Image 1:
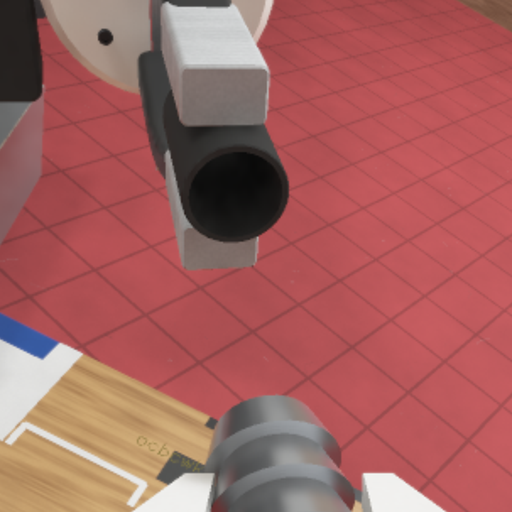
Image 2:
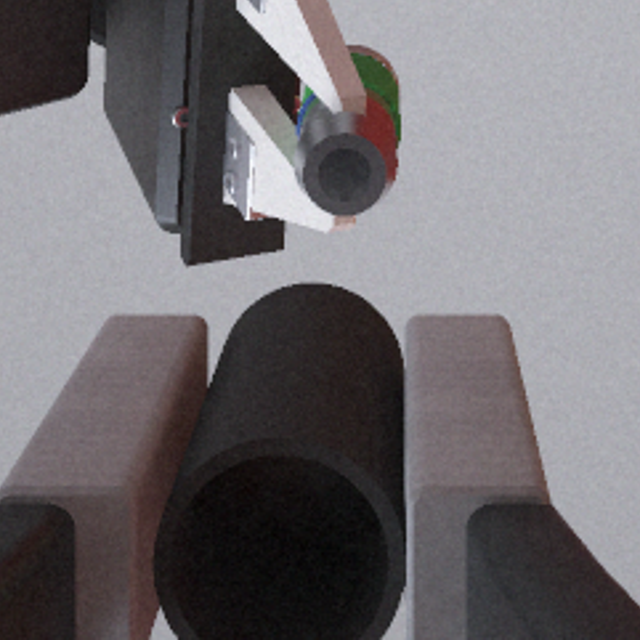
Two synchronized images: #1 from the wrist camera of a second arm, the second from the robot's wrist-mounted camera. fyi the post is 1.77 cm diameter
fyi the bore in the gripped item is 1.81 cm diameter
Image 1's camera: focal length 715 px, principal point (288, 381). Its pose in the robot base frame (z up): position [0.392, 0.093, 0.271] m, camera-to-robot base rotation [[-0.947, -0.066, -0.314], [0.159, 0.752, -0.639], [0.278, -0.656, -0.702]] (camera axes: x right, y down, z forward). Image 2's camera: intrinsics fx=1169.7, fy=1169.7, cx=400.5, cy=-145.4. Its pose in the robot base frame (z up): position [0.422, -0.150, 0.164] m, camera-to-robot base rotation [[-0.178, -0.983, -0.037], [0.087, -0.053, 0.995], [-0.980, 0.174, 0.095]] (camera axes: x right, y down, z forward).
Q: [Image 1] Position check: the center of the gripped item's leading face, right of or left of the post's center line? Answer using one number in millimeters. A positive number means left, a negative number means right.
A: -5

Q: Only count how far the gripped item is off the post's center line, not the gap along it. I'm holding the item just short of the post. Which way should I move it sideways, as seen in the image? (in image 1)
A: Left.

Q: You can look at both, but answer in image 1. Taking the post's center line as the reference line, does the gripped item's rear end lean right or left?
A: Left

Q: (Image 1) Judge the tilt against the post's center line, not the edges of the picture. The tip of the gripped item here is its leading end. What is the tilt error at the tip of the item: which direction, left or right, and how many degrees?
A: Right, 2°
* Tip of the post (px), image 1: (264, 432)
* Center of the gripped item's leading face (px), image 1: (236, 196)
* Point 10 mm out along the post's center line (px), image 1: (253, 381)
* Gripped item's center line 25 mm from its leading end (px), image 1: (216, 137)
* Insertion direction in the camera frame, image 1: [0.19, 0.68, -0.71]
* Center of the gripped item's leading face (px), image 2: (312, 374)
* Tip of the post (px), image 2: (344, 174)
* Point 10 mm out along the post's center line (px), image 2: (342, 194)
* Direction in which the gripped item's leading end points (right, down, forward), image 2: [0.00, 0.00, 1.00]
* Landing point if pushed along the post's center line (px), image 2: (332, 200)
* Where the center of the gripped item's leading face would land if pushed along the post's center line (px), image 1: (297, 419)

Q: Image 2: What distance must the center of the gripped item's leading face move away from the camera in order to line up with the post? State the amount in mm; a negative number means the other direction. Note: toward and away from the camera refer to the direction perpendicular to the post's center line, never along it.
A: -4

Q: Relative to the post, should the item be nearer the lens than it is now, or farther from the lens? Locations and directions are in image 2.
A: Nearer
